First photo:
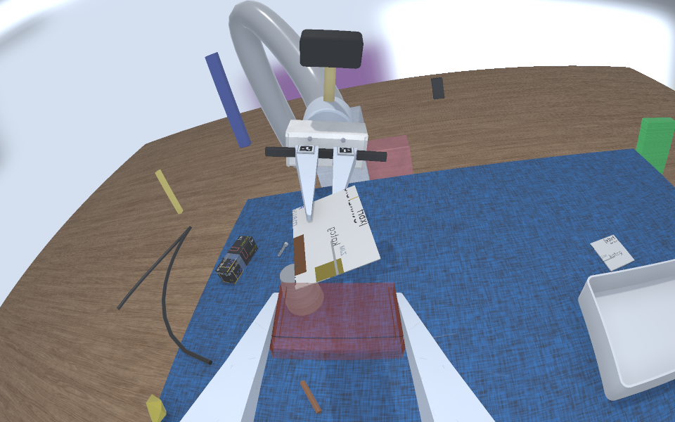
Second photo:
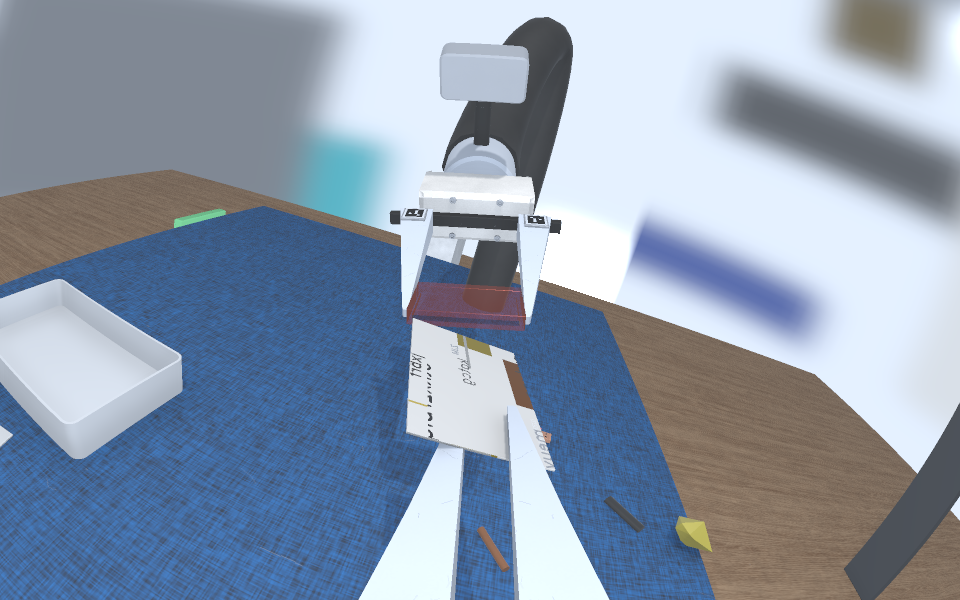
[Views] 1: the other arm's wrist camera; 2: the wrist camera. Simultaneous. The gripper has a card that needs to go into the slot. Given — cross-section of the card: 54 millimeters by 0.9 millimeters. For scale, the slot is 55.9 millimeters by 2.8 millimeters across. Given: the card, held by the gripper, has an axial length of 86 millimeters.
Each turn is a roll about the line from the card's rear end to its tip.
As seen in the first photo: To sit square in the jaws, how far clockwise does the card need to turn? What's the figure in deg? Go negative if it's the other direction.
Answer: 24
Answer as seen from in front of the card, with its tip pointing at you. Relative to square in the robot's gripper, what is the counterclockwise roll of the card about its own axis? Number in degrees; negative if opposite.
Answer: 24
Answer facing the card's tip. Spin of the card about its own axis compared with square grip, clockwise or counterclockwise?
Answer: counterclockwise
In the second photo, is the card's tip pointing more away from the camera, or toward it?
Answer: away
